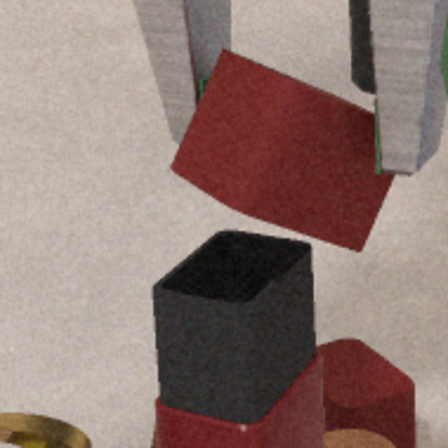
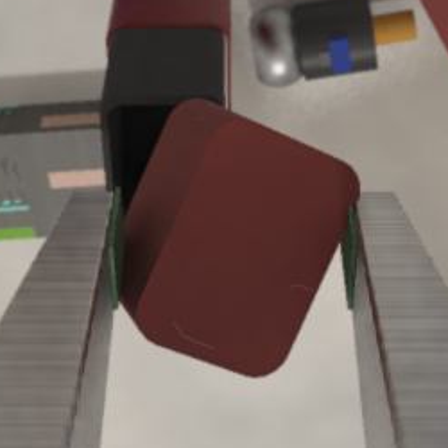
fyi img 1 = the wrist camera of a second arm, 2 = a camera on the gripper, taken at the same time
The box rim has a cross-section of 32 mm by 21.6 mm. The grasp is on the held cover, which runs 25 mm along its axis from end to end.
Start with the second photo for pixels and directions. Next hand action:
Swing the held cover's back end 15° left and 26° away from the camera, pivoting on its leading end. Roll it 29° counterclockwise, as seen from its back end. Shift the held cover 7 mm left and 1 mm away from the camera. Then guide it straight on.

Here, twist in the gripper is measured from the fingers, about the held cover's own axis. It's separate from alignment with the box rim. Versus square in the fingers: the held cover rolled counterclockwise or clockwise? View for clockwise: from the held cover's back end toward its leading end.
Clockwise

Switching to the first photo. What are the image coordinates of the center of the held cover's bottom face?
x=265, y=210

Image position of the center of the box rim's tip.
x=234, y=266

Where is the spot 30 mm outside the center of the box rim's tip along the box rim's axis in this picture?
x=226, y=121

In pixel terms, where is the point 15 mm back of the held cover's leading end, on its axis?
x=297, y=138

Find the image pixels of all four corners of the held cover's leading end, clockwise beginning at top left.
x=159, y=163, x=292, y=209, x=372, y=257, x=234, y=212

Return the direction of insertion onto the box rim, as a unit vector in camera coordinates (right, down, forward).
[0.06, 0.97, 0.24]

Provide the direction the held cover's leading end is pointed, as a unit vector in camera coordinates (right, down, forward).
[-0.40, 0.92, 0.01]

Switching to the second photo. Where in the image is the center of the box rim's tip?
x=164, y=170

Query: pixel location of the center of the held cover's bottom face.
x=204, y=215

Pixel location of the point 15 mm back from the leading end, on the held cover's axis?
x=230, y=236

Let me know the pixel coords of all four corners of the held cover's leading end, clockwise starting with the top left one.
x=180, y=88, x=311, y=146, x=227, y=334, x=93, y=286

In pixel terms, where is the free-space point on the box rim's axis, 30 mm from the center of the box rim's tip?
x=155, y=282

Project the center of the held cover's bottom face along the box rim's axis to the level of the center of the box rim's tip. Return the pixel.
x=206, y=170

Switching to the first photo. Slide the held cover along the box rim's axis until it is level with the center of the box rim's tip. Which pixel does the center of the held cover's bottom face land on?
x=268, y=272

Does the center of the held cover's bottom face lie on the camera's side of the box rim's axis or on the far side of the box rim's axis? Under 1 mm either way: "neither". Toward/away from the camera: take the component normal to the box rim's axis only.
Camera's side

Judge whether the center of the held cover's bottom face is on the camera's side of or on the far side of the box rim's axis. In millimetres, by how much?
3 mm to the camera's side

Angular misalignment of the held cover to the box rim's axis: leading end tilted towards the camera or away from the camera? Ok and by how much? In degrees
15° towards

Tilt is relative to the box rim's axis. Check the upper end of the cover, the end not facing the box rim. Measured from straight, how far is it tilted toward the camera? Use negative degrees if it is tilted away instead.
-15°
